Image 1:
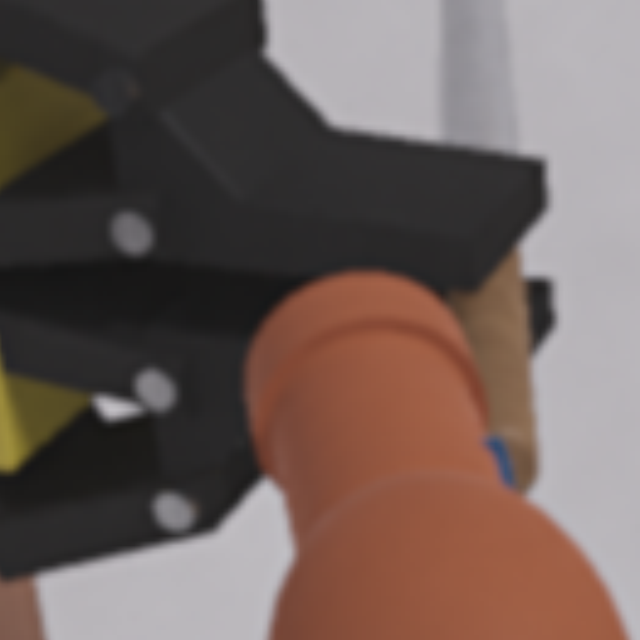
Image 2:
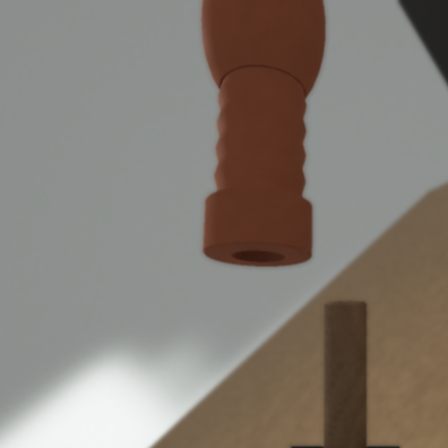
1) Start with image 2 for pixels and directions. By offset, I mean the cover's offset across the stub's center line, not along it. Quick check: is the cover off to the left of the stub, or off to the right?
It's off to the left.
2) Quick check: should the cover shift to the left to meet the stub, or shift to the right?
It should shift to the right.
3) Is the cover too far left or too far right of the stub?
left
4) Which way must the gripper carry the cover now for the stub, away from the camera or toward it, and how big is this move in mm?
Away from the camera, 8.8 mm.
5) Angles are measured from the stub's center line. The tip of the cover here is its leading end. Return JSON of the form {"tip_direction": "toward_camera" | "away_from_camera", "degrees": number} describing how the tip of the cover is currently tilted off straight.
{"tip_direction": "toward_camera", "degrees": 10}
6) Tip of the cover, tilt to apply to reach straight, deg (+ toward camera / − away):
-10°
